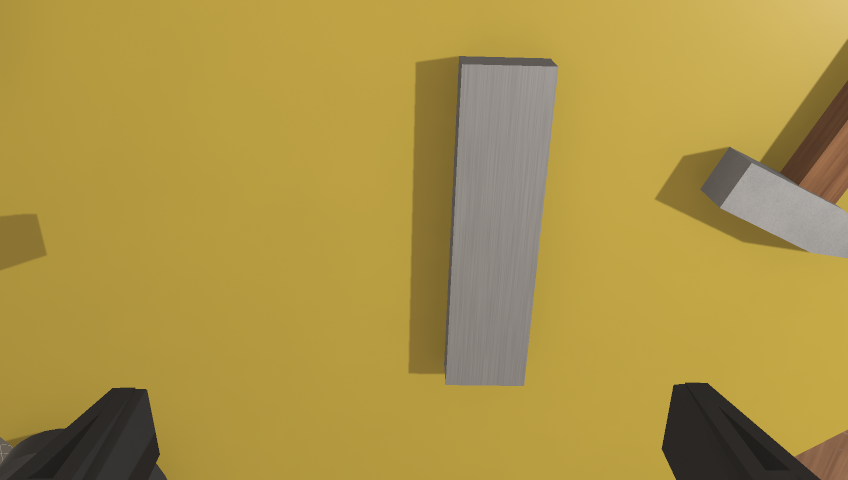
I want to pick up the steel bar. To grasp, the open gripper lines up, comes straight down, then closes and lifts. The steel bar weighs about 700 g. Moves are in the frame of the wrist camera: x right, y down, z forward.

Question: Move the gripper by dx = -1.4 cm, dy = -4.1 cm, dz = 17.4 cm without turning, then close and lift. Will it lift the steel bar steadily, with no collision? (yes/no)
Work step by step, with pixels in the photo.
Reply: Open fingertips: (275, 225) and (499, 223)
Their height above the table: 0.2 cm
Way in: a finger hits the steel bar at (506, 253).
Answer: no
